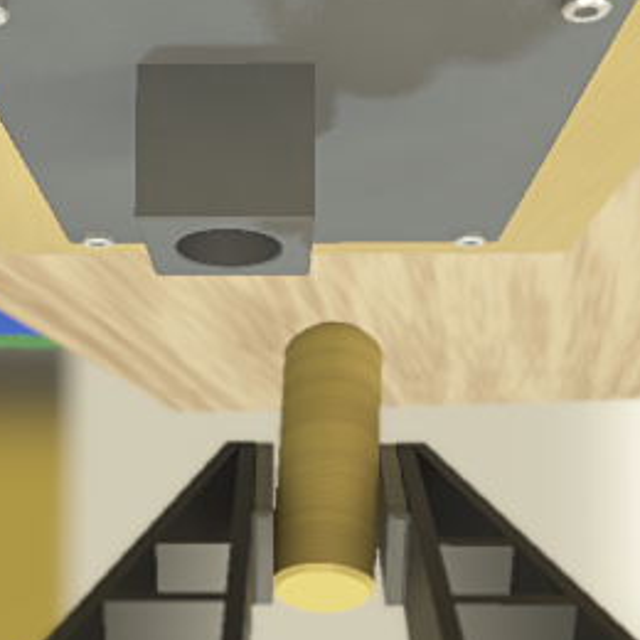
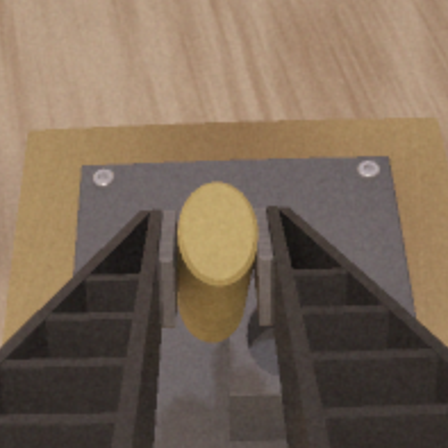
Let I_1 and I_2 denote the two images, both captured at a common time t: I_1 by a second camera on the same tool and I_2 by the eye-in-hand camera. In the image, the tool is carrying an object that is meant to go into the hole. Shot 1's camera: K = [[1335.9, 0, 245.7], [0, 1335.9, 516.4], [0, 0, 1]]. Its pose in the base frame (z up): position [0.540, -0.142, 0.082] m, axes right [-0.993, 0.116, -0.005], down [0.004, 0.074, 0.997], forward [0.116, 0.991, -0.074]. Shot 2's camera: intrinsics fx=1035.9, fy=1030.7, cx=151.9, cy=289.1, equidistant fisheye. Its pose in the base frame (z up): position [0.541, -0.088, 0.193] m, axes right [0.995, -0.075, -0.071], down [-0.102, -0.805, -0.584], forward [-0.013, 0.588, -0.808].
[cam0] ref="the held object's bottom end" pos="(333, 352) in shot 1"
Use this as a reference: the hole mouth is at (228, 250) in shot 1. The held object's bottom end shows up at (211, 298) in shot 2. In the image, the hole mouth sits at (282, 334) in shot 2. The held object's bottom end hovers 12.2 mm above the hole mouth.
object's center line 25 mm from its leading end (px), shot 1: (324, 554)
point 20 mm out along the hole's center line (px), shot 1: (227, 418)
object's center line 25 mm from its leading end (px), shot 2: (217, 242)
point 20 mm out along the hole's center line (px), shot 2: (286, 266)
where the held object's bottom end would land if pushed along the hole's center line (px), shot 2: (213, 338)
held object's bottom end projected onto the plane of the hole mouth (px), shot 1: (333, 249)
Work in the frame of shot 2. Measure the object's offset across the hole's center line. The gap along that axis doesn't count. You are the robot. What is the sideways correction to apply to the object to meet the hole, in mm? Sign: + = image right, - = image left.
+12.3 mm
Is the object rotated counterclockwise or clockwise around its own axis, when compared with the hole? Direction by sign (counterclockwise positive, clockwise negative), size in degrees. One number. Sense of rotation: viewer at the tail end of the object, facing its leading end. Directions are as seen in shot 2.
0
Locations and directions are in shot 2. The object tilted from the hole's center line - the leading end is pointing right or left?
left
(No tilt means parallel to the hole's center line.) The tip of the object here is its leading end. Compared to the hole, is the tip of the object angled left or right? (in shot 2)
Left.
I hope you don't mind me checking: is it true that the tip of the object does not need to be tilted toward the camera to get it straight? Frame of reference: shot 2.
No
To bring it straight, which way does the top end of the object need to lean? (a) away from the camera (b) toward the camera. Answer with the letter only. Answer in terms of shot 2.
a
